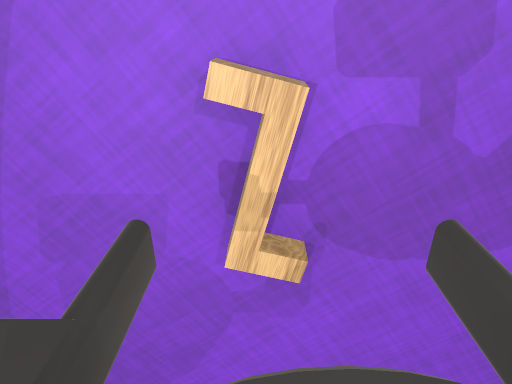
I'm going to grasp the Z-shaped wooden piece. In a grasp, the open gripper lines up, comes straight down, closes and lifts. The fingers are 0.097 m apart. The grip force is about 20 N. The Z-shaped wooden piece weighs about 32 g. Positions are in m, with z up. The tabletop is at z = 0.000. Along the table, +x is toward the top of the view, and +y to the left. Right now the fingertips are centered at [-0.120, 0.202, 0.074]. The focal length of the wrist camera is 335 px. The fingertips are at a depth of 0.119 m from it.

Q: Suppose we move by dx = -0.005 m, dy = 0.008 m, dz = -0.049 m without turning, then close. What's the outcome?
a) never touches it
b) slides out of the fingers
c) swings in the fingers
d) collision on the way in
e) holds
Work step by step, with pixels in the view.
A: Open fingertips: [169, 196] and [365, 196]
Their height above the table: 0.025 m
Way in: clear.
Between the pads: nothing. They close 0.005 m short of it.
Answer: a

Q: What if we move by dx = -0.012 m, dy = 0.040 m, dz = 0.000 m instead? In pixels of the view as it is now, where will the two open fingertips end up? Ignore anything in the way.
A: [54, 270] and [313, 271]
